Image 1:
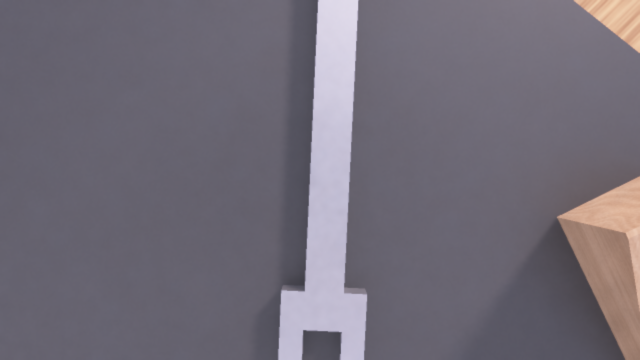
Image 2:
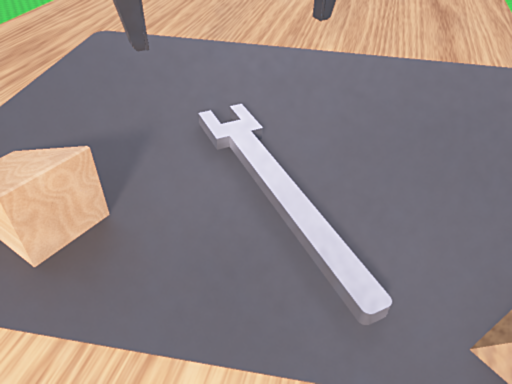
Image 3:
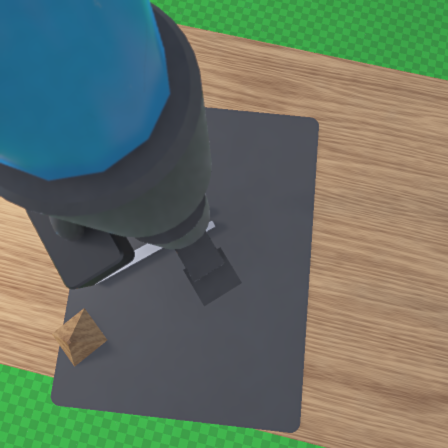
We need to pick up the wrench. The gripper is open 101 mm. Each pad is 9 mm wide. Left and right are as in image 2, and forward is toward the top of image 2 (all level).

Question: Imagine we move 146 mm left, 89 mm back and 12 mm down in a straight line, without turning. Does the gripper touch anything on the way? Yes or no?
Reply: No
